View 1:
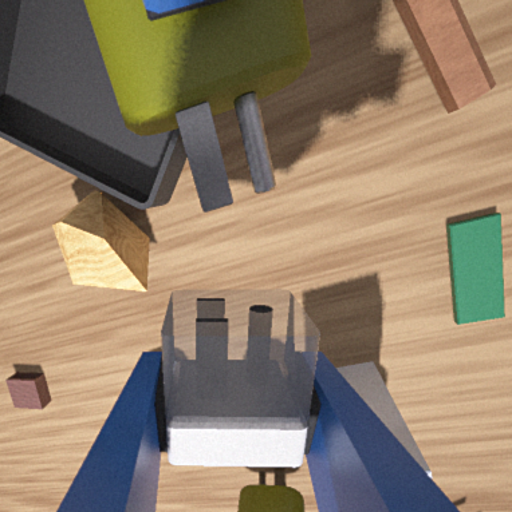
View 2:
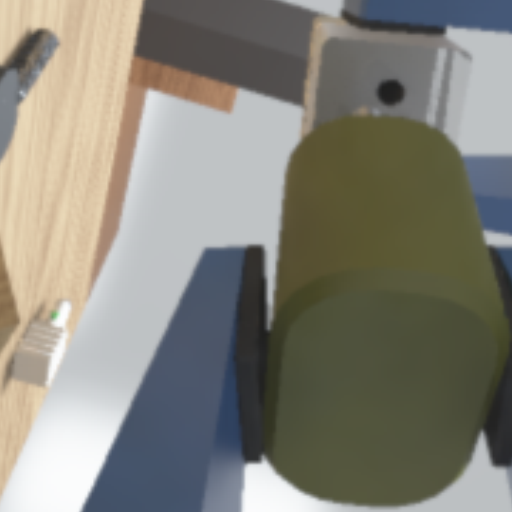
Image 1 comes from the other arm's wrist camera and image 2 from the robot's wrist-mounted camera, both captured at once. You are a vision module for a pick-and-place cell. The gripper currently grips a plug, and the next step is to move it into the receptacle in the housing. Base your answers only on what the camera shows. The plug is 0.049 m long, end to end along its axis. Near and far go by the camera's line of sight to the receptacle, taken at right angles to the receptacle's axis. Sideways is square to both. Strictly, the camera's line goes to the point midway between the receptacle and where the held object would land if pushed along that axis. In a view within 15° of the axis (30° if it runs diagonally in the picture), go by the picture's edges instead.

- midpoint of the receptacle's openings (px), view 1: (234, 308)
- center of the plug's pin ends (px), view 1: (239, 199)
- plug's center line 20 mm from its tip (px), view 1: (214, 98)
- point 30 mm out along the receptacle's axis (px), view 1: (239, 161)
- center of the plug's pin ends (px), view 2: (361, 150)
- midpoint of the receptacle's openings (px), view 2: (386, 123)
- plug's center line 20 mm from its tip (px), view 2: (366, 231)
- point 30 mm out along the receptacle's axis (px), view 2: (415, 176)
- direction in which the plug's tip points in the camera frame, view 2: [0.07, -0.55, 0.83]
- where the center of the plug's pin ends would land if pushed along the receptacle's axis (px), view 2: (347, 114)
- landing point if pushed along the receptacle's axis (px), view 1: (236, 297)
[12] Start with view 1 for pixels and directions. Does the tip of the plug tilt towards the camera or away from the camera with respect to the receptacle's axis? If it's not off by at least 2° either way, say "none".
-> none
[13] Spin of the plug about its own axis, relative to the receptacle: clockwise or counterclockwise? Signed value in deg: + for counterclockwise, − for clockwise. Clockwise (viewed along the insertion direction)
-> 2
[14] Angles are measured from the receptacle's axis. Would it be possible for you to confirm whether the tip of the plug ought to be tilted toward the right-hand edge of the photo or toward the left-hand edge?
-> It ought to be tilted toward the left-hand edge.
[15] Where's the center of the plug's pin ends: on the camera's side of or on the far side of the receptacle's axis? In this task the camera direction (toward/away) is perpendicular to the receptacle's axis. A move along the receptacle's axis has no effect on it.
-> far side
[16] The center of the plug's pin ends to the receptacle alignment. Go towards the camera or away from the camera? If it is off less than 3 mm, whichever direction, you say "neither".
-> towards
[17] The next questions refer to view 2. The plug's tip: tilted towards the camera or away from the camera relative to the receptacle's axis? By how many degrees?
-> 13° towards
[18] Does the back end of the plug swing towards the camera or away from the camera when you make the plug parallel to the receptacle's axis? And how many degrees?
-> 13° towards
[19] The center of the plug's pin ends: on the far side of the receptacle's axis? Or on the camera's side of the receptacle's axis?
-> camera's side
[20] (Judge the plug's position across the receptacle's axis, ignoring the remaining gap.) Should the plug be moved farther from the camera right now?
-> Yes
